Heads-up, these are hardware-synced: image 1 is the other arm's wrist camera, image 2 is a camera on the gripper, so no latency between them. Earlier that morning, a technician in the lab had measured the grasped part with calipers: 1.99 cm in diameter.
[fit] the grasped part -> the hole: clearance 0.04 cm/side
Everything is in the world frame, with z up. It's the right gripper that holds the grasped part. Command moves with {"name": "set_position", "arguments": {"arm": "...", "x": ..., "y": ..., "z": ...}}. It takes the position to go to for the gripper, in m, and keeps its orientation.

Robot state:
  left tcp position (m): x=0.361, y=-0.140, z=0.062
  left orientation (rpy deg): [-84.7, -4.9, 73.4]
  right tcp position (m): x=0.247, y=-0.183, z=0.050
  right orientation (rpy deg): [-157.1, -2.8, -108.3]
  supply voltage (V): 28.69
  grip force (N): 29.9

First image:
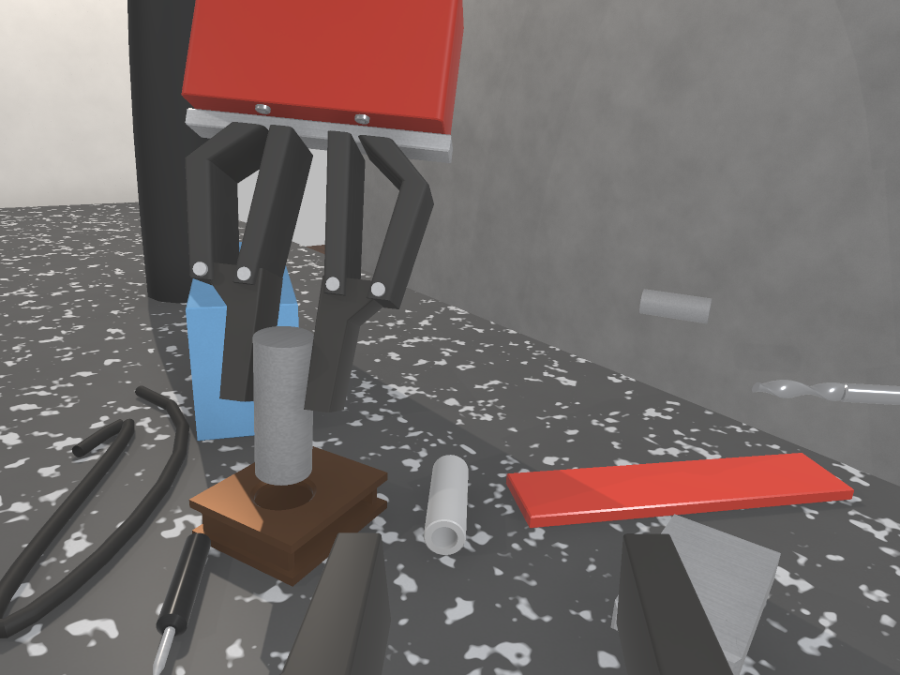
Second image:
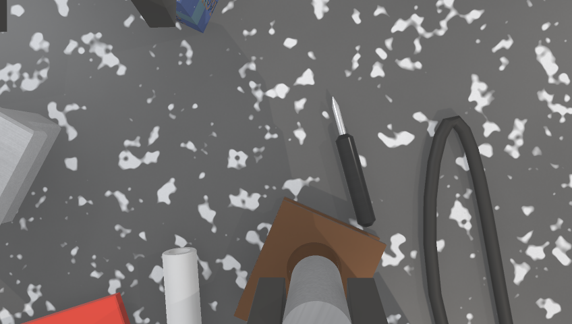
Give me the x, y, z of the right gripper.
x=0.247, y=-0.183, z=0.050
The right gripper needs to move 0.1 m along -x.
{"name": "set_position", "arguments": {"arm": "right", "x": 0.147, "y": -0.183, "z": 0.050}}
